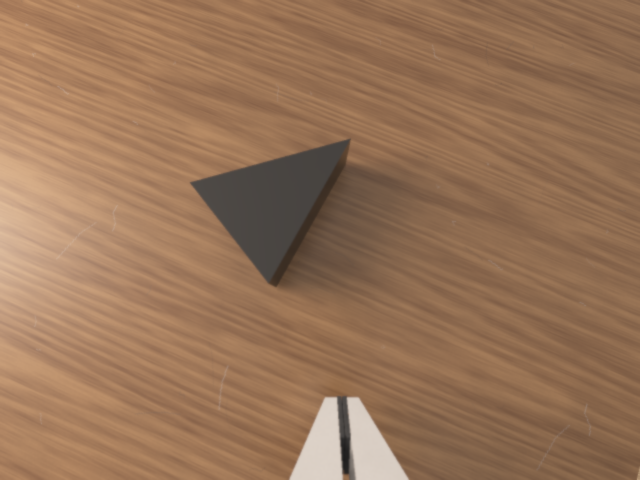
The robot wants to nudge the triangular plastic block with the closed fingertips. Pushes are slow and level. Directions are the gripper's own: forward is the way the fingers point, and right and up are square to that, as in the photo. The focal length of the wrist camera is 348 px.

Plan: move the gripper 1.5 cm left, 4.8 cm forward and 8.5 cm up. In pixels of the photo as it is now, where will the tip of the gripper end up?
(306, 171)

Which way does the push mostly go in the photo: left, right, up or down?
up

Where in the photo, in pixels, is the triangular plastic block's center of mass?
(274, 208)

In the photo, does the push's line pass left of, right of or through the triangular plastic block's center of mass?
Right of it

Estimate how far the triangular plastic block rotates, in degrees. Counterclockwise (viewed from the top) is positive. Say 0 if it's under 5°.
19

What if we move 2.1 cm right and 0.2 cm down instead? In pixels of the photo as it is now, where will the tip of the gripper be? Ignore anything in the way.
(394, 417)
